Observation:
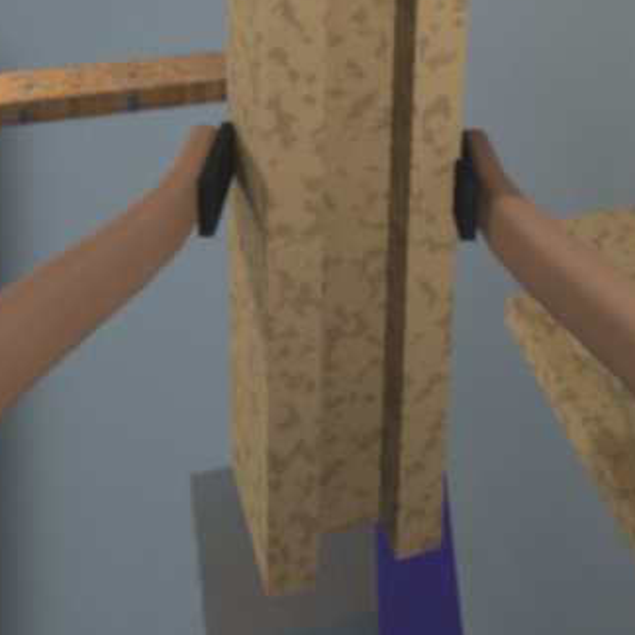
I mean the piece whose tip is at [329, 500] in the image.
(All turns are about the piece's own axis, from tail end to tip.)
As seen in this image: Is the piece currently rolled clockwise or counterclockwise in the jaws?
counterclockwise
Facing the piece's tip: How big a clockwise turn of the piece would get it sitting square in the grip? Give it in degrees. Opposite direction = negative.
-19.0
